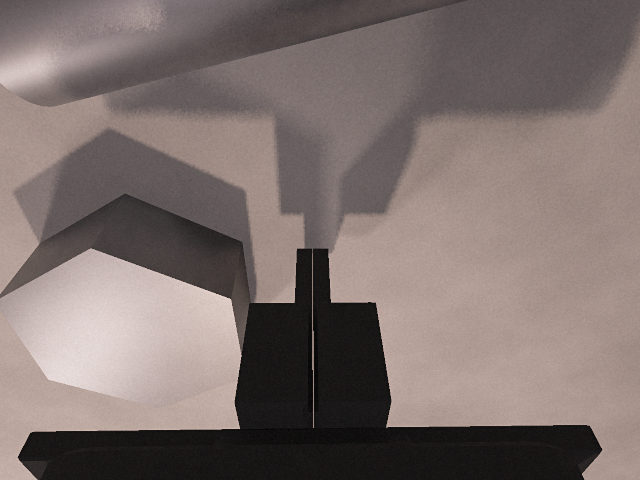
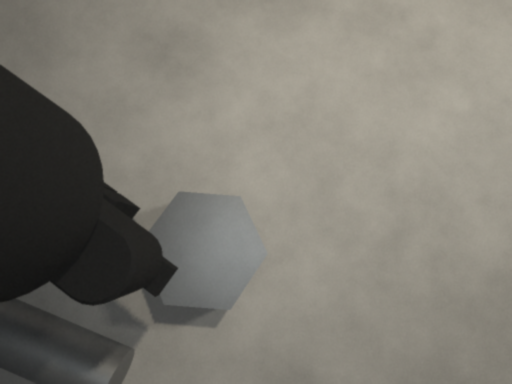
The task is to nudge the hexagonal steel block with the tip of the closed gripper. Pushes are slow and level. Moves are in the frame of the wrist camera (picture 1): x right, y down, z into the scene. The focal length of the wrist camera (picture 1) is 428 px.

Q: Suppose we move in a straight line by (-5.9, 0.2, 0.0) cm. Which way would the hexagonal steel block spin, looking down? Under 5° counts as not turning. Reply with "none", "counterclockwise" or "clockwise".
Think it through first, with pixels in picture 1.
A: The push goes from (312, 272) to (129, 278).
In picture 1, it goes mostly left.
The center of mass is at (144, 311). Projected to the push's height, it's at (145, 307).
The push's line passes above the center of mass.
Pushing left, above the center of mass, turns it counterclockwise.
Answer: counterclockwise

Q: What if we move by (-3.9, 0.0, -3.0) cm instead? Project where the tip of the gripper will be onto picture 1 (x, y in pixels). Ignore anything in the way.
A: (157, 281)

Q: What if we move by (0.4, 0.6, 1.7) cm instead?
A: (324, 285)

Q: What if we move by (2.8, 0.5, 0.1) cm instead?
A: (400, 288)
